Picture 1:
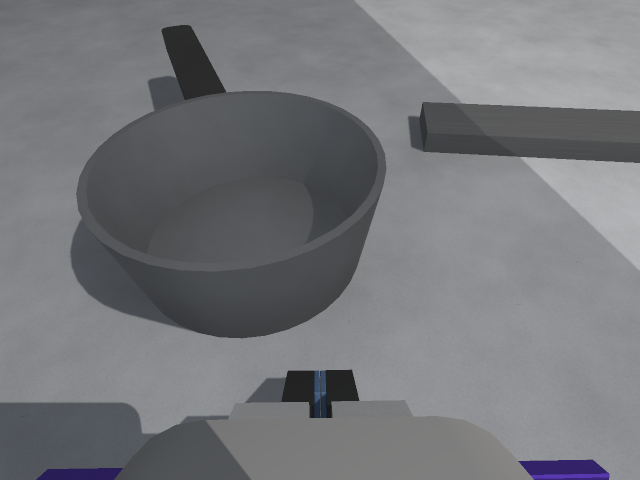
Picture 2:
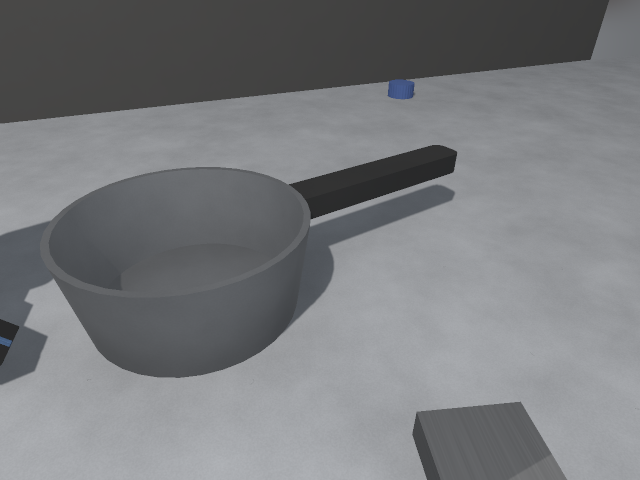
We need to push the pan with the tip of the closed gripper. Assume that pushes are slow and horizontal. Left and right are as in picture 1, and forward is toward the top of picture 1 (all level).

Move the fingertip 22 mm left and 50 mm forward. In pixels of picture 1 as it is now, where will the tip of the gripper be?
(271, 278)

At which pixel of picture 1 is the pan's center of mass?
(242, 201)

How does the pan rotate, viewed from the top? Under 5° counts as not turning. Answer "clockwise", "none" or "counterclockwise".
none

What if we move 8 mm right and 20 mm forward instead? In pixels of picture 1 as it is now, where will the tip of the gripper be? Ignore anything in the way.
(340, 338)
